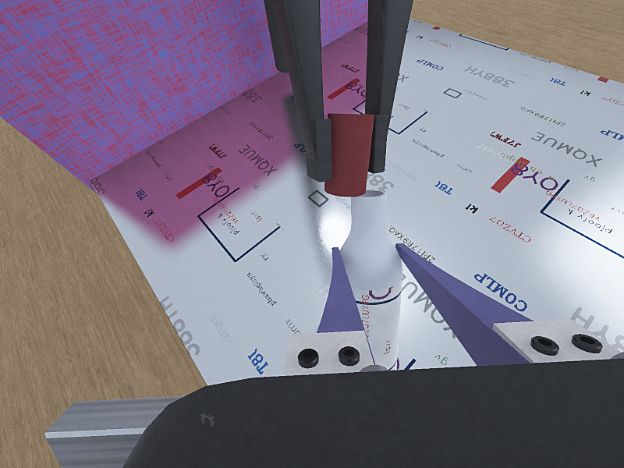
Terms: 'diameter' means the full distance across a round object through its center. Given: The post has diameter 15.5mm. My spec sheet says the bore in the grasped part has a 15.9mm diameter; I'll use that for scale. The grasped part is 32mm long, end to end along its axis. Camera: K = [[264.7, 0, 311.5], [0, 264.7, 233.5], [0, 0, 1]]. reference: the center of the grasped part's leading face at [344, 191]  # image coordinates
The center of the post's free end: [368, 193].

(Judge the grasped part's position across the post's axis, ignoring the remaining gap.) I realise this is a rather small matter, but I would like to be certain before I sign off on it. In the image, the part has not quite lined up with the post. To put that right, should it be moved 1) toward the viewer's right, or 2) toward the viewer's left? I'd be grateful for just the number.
1
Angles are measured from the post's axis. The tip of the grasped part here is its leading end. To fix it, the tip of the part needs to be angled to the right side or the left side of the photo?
It needs to be angled to the right side.
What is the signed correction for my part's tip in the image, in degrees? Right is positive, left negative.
6°
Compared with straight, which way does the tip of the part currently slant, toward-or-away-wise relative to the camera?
Away from the camera
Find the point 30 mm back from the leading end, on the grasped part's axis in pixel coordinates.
[350, 118]
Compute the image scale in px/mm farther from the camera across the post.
0.5
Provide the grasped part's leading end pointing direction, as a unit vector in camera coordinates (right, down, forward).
[-0.02, 0.91, 0.42]
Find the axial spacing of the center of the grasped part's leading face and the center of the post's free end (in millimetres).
1.1 mm
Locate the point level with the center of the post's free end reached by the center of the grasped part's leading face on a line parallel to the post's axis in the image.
[344, 193]
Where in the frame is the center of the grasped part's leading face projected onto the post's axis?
[368, 191]
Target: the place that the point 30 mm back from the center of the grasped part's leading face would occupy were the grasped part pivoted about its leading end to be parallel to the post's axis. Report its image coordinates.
[343, 118]
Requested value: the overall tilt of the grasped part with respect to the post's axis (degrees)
6°
